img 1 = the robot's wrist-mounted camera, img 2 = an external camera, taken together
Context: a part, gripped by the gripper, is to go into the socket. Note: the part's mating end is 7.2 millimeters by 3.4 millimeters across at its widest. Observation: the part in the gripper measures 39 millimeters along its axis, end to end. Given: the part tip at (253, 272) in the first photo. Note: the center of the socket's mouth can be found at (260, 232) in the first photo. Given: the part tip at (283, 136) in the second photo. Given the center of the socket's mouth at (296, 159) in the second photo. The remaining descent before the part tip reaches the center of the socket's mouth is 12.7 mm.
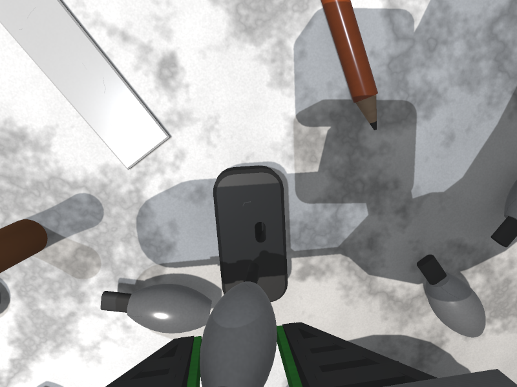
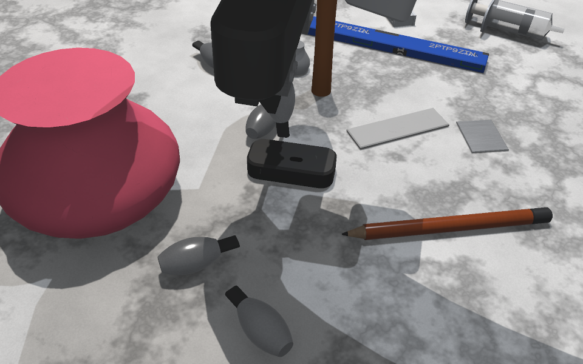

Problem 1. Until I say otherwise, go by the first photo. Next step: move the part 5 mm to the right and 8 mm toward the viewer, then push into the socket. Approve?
No. Swing the part's rear end 12 degrees to the right and 7 degrees toward the viewer, pivoting on its tip. Roll it 10 degrees anticlockwise, as seen from its rear end. Then make that move, and slide it straight in.
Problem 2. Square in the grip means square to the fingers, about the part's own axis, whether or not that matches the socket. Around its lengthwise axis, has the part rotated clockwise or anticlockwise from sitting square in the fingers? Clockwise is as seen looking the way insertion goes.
Clockwise
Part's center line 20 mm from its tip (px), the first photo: (243, 321)
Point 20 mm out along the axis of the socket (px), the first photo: (266, 256)
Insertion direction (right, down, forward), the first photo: [-0.07, -0.20, 0.98]
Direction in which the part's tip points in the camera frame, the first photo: [0.12, -0.35, 0.93]
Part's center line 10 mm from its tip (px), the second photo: (281, 119)
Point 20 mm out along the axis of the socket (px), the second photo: (297, 131)
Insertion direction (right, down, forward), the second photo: [-0.02, 0.72, 0.70]
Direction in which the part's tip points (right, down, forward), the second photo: [0.09, 0.85, 0.52]
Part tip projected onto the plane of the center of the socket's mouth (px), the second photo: (283, 153)
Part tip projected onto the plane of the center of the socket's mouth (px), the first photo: (251, 255)
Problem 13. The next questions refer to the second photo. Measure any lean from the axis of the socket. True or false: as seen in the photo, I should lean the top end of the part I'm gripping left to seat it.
False
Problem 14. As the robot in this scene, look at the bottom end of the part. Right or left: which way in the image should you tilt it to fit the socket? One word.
left
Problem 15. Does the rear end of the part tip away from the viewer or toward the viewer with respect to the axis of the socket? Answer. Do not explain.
Away
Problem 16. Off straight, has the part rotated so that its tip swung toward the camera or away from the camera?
Toward the camera
